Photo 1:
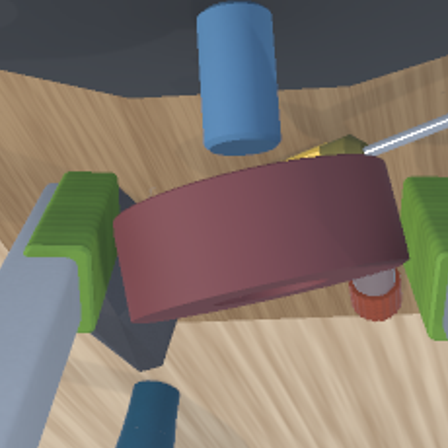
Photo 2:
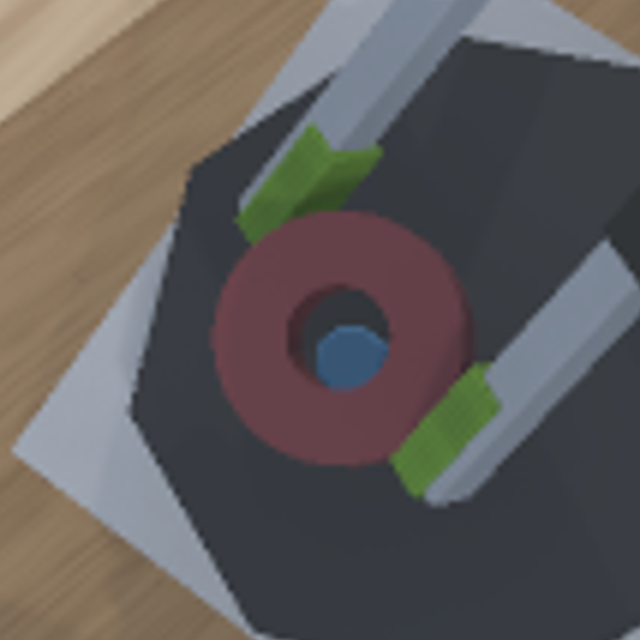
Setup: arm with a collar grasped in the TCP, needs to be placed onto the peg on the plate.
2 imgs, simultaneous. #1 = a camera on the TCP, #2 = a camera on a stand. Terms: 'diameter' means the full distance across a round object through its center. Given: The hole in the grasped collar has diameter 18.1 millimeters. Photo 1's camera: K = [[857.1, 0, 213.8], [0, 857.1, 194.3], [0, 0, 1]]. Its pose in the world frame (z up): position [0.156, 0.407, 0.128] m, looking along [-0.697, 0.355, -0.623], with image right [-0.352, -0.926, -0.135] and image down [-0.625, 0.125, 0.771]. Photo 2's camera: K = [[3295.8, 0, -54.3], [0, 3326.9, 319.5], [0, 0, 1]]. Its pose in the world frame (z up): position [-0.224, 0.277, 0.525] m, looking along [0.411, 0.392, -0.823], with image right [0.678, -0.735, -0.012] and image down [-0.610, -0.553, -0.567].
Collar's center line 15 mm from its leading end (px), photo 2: x=338, y=337
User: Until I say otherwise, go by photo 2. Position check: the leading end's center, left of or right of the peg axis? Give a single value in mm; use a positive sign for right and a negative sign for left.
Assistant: 2.7
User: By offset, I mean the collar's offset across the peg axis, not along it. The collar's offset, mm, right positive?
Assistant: 2.7 mm
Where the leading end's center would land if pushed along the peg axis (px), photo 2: x=363, y=350
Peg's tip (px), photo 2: x=348, y=359
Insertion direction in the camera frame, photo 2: [0.35, 0.18, 0.92]
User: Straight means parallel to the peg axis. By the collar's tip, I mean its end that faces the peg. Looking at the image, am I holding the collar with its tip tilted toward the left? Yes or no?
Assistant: Yes
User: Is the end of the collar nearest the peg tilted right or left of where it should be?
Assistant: left
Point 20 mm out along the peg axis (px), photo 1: x=251, y=270
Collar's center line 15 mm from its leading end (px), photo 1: x=269, y=289
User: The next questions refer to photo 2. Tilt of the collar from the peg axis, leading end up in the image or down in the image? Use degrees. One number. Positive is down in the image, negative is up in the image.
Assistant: -8
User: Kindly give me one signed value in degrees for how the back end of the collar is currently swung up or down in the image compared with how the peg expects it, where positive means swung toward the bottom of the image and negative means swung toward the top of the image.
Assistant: +8°
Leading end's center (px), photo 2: x=352, y=342
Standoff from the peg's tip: 8.6 mm
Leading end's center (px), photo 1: x=248, y=196
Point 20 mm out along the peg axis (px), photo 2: x=321, y=339
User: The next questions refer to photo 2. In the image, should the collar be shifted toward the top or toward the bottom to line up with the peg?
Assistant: Toward the bottom
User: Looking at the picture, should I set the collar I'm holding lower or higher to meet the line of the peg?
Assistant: lower
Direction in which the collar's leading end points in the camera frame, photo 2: [0.28, 0.06, 0.96]
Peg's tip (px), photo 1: x=243, y=147
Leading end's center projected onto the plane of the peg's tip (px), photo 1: x=244, y=143
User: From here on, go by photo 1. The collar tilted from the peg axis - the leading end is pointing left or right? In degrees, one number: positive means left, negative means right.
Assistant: 9
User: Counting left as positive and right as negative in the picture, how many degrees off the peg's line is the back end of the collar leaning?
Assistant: -9°
